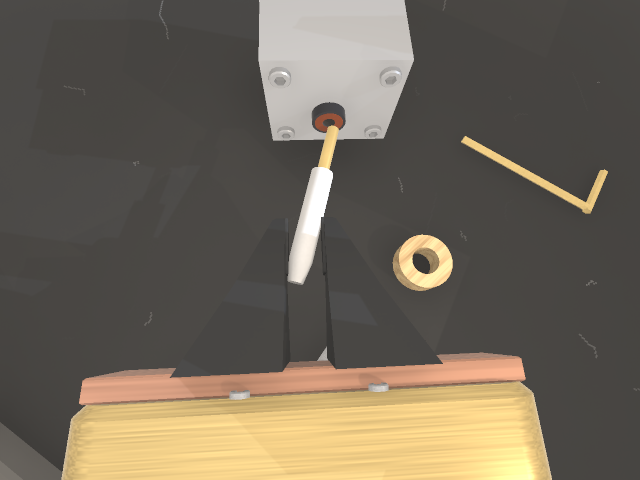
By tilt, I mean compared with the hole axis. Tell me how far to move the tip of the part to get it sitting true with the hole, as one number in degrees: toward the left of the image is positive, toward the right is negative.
15°

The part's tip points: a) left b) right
b

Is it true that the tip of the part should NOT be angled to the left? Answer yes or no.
no

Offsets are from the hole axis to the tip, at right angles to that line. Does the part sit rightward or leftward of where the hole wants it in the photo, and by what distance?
Rightward, 2 mm

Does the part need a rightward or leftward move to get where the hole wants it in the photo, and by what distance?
Leftward, 2 mm

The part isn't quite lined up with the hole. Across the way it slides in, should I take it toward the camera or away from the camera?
toward

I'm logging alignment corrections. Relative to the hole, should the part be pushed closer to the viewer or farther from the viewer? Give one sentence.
It should be pushed closer to the viewer.

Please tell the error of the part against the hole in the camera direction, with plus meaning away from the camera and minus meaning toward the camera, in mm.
+1 mm
